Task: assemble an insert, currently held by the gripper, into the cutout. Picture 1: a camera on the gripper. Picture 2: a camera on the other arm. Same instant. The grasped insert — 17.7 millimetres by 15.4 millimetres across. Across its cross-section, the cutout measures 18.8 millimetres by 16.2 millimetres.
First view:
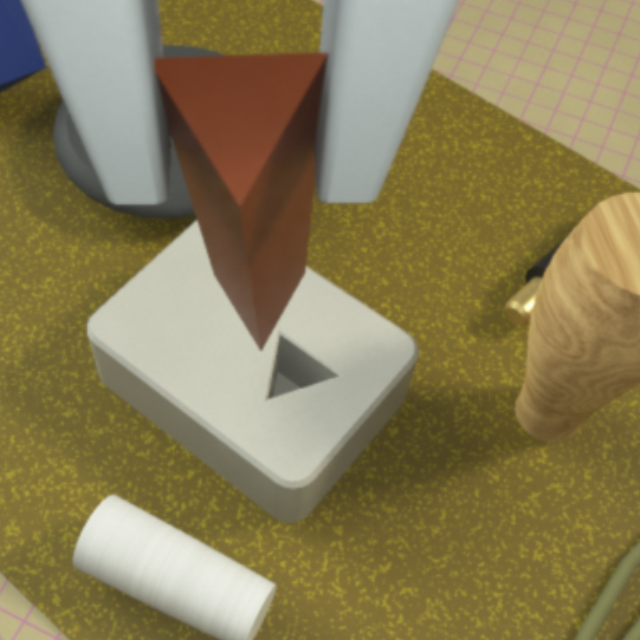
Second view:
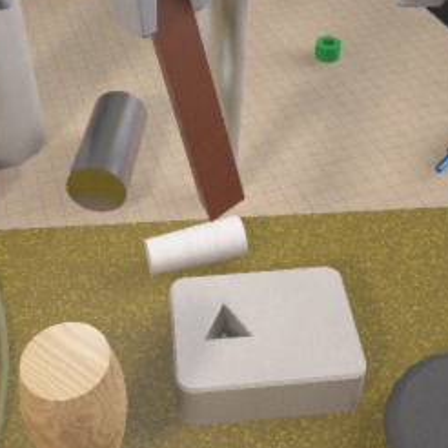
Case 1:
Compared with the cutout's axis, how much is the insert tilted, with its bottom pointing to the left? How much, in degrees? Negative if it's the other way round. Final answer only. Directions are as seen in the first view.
-1

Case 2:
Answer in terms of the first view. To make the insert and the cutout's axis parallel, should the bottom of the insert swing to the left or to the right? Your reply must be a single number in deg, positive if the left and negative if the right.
1

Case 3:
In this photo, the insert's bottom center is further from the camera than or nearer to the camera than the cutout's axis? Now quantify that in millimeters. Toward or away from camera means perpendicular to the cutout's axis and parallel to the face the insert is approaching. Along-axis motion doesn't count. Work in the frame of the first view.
nearer, 13.2 mm

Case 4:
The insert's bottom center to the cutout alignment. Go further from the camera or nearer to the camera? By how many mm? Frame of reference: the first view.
further, 13.2 mm

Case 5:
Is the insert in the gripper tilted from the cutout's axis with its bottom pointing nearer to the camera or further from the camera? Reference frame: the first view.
further

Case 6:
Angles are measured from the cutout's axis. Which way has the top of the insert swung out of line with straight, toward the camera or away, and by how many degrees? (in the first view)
Toward the camera, 22°

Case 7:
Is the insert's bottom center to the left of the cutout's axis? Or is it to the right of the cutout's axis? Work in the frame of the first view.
left

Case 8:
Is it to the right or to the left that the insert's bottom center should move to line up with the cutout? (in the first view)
right

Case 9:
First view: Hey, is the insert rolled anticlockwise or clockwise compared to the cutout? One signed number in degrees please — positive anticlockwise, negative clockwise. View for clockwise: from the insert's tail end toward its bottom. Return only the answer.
40
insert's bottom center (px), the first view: (260, 299)
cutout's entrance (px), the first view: (295, 368)
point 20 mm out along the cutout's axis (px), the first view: (299, 324)
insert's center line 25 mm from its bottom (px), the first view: (256, 269)
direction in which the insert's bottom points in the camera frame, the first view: [0.03, 0.15, 0.99]
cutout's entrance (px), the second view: (226, 325)
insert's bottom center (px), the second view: (219, 207)
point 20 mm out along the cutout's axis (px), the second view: (226, 292)
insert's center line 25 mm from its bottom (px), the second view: (201, 146)
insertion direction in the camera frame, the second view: [0.02, 0.78, 0.62]
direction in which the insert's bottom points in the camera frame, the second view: [0.25, 0.90, 0.35]
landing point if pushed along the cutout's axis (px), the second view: (219, 293)
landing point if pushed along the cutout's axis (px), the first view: (257, 414)
